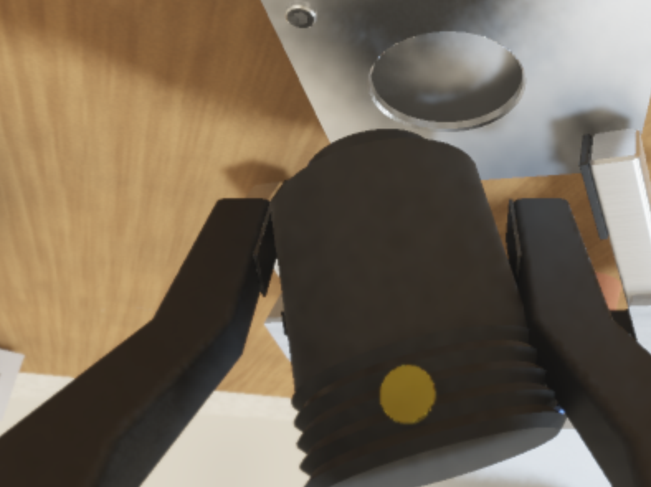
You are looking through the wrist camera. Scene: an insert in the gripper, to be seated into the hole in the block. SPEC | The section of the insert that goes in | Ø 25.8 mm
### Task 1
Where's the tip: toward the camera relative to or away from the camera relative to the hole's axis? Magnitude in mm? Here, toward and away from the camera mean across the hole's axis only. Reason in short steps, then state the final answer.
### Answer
Tip at (370, 168), hole at (446, 87)
Gap along the axis ≈ 11.2 mm
Pushed straight in, it lands at (373, 119)
Its miss has a component of 35.0 px away from the camera
Scale that way ≈ 3.24 px/mm
Offset = 35.0 / 3.24 = 10.8 mm
Final answer: away, 10.8 mm

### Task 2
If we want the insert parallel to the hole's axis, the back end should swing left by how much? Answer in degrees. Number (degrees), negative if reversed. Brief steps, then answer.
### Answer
Tip at (370, 168)
50 mm back along its center line: (436, 451)
If it were straight, that would be at (352, 462)
The difference has a component of 84.1 px right
At about 6.9 px/mm, that's 84.1 / 6.9 = 12.2 mm
Its back end leans asin(12.2 / 50) = 14° that way, so its tip points left
Final answer: 14
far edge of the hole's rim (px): (442, 130)
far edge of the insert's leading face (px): (372, 201)
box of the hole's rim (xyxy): [370, 33, 522, 130]
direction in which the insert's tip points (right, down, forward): [-0.24, -0.82, 0.52]
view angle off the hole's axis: 51 deg
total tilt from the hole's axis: 14 deg
